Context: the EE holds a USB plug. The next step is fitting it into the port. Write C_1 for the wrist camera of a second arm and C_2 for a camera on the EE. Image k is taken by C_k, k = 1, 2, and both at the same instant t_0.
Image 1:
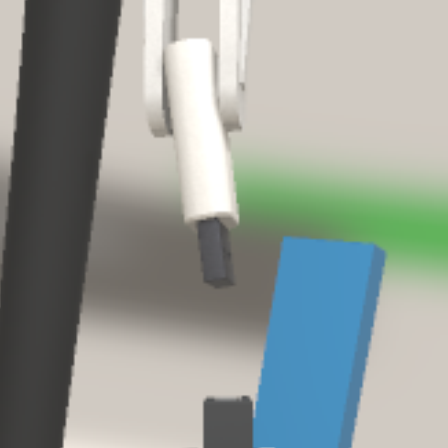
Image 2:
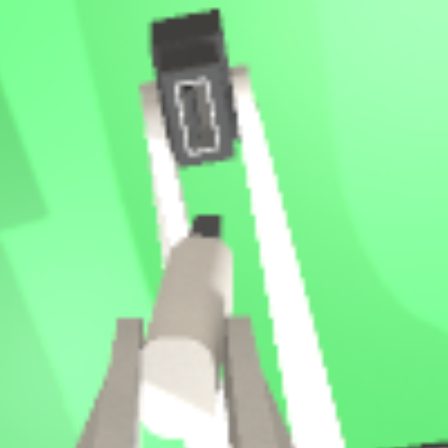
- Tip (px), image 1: x=220, y=284
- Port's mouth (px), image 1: x=227, y=398
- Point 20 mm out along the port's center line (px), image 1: x=226, y=309
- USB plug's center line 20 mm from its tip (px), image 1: x=207, y=184
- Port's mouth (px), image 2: x=197, y=117
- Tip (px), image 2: x=208, y=248
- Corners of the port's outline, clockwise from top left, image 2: x=177, y=86, x=205, y=81, x=217, y=147, x=190, y=152
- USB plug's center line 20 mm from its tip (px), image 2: x=196, y=302
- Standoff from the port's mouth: 0.0241 m
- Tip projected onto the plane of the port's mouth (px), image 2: x=204, y=192
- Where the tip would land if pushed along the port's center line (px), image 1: x=221, y=402

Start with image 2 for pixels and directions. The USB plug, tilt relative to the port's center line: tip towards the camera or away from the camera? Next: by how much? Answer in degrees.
2° away

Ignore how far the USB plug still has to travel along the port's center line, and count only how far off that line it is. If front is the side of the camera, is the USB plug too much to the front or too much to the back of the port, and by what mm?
Too much to the back, 14.5 mm.

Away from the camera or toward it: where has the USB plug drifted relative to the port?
Away from it

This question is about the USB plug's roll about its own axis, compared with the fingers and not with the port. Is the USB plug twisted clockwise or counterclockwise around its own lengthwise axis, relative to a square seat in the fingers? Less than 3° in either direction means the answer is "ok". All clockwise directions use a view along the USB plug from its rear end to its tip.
ok

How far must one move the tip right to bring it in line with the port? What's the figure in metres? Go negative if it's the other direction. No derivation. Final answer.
-0.0003

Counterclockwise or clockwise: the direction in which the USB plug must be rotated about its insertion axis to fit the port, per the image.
counterclockwise

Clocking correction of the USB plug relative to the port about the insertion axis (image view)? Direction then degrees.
CCW 10 deg

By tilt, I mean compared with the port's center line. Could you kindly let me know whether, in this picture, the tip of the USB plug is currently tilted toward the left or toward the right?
The tip is tilted toward the right.

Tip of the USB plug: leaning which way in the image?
Right

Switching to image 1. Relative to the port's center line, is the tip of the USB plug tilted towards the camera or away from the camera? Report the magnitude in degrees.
2° towards

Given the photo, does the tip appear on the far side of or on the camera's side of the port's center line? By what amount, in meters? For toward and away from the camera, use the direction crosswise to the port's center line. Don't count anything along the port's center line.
0.0144 m to the camera's side

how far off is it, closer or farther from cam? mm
closer, 14.4 mm
